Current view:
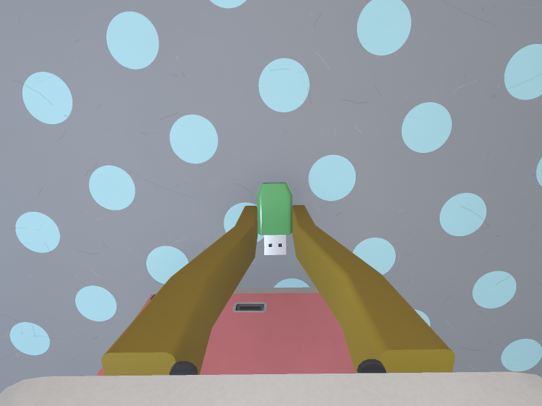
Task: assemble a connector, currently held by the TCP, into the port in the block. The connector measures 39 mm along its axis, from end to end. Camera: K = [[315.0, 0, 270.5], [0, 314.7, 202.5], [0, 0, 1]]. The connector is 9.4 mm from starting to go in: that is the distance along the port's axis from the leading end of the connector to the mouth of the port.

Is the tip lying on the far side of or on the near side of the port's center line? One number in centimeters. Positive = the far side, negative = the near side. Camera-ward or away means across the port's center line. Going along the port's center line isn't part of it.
3.44
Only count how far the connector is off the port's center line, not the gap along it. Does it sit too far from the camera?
Yes.
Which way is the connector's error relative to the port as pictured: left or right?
Right
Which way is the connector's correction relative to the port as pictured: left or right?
Left
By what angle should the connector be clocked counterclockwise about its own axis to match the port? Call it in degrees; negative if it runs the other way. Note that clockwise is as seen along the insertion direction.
-1
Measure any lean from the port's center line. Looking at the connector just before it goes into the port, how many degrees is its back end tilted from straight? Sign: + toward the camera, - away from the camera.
-5°
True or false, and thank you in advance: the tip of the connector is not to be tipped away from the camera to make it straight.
False
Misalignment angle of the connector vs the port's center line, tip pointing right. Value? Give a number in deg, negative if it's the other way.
0
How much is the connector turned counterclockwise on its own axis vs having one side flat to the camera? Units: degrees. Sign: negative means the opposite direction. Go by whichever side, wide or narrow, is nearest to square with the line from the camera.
0
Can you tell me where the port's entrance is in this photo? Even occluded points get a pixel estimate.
[249, 307]
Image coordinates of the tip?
[275, 253]
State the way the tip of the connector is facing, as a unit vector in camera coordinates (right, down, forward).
[0.02, 0.98, 0.19]
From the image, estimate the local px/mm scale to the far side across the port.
1.3
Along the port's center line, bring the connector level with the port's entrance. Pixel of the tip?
[275, 269]
